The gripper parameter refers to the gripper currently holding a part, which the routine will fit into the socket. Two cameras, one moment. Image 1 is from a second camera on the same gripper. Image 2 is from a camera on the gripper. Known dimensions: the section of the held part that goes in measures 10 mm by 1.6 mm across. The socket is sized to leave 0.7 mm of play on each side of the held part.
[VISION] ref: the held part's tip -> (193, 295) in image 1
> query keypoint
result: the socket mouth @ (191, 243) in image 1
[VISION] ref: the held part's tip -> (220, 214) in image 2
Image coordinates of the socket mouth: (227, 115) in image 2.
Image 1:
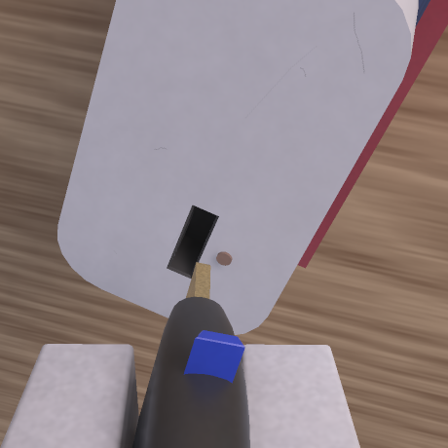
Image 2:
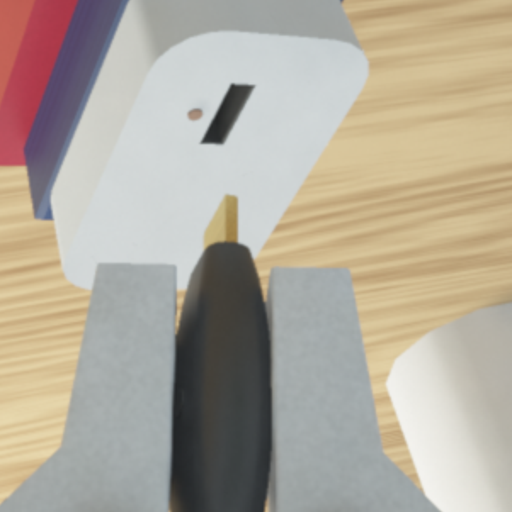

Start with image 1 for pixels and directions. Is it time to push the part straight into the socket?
No. Tilt the part's rear end 12.4° left and 8.2° away from the camera, pivoting on its tip. Roll it 5.1° clockwise, as seen from its rear end. Move the part 2.7 mm left and 4.4 mm away from the camera. Then guide it straight in.
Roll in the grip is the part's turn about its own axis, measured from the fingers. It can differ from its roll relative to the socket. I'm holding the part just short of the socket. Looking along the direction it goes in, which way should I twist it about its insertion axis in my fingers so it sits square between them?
Counterclockwise
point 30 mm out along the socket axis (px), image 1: (105, 432)
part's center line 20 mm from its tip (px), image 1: (185, 438)
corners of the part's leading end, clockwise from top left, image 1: (196, 262), (209, 264), (190, 327), (177, 325)
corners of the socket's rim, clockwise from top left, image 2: (232, 85), (253, 86), (222, 143), (202, 142)
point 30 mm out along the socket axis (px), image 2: (293, 317)
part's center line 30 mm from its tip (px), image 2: (218, 460)
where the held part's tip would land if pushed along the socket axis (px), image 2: (197, 136)
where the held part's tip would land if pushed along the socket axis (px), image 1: (221, 227)
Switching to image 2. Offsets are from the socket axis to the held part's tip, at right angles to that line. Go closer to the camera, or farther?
Closer.
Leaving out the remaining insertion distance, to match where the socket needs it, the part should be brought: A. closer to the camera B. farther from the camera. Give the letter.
A
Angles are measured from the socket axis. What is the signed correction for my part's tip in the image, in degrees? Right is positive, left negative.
-14.8°
